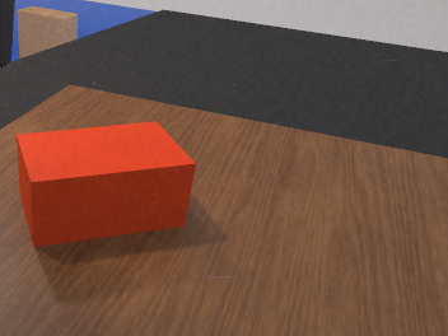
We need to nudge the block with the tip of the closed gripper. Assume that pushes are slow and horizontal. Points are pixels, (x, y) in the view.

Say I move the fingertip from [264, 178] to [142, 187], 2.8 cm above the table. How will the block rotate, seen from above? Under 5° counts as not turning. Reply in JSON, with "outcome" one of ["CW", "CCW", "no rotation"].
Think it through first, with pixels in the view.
In the view, it goes mostly left.
The center of mass is at [99, 179]. Projected to the push's height, it's at [99, 171].
The push's line passes below the center of mass.
Pushing left, below the center of mass, turns it clockwise.
Answer: {"outcome": "CW"}
